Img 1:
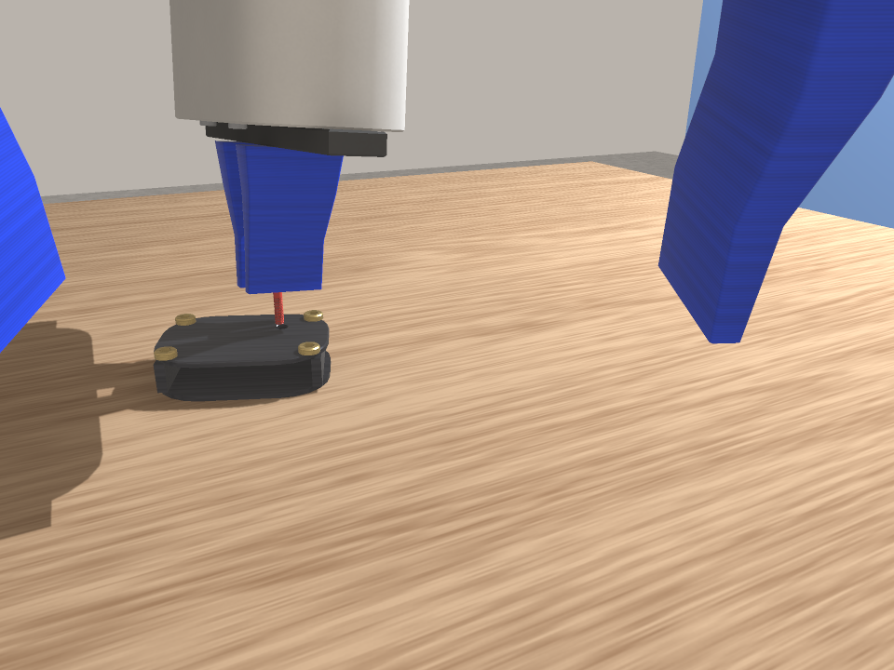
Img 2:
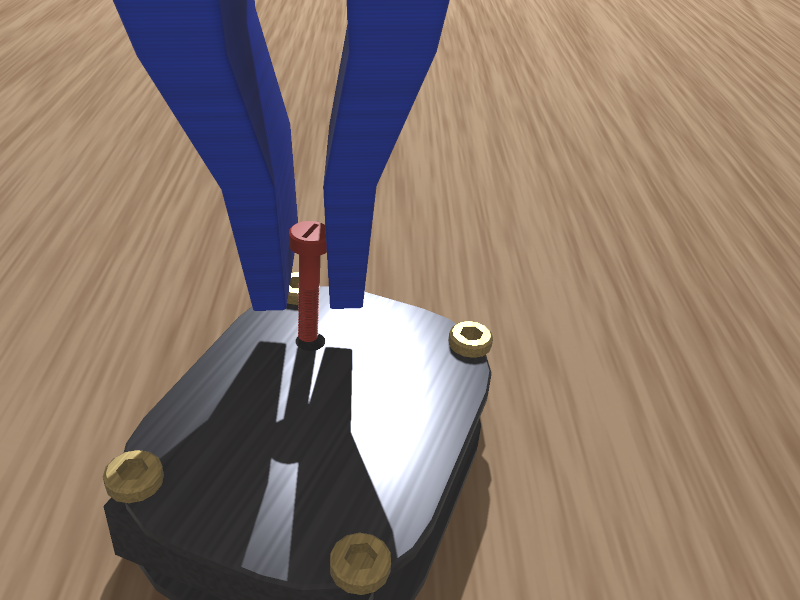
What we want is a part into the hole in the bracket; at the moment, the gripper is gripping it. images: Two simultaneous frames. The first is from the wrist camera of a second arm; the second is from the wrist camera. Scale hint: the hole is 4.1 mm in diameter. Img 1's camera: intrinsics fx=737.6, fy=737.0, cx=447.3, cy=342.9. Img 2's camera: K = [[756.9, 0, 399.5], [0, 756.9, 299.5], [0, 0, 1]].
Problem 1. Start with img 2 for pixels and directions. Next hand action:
It's lined up and straight, so slide it straight in.
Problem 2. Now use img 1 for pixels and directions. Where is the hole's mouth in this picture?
[281, 326]
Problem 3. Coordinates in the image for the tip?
[279, 322]
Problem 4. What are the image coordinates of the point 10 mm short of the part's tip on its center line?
[277, 294]
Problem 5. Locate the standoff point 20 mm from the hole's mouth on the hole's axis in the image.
[277, 268]
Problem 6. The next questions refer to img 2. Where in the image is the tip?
[308, 336]
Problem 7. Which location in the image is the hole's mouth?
[310, 341]
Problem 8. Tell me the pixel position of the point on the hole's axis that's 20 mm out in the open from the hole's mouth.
[311, 225]
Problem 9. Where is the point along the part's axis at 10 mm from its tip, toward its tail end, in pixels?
[309, 280]
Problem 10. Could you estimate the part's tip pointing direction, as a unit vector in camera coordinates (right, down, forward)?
[-0.09, 0.80, 0.59]
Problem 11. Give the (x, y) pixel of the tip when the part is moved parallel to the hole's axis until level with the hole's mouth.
[308, 342]
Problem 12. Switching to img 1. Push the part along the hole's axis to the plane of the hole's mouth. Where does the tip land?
[280, 326]
